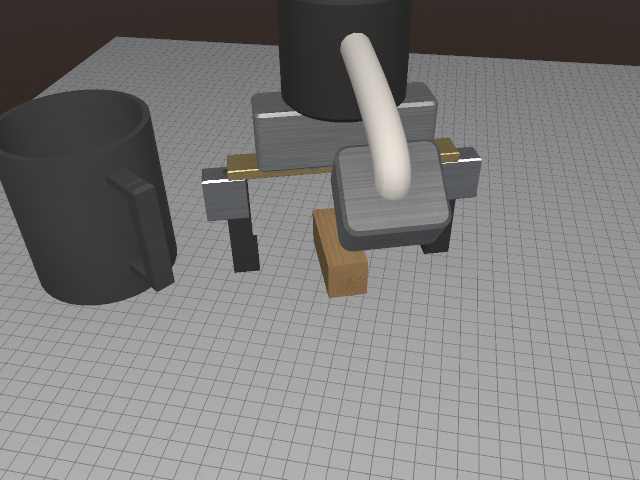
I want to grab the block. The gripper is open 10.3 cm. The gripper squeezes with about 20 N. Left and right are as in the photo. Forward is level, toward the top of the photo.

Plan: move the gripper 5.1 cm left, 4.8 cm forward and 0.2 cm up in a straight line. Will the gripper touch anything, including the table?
Yes
